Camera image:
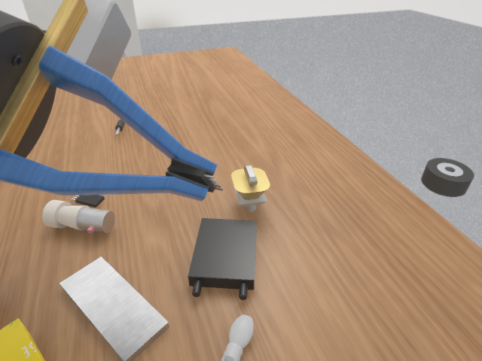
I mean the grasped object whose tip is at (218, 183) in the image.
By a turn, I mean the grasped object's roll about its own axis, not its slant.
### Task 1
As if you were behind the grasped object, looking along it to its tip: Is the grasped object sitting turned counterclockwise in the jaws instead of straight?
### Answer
Yes
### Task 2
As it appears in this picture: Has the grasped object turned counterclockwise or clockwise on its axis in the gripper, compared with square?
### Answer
Clockwise
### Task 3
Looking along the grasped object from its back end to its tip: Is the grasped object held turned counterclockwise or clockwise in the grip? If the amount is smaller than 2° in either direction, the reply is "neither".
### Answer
Counterclockwise
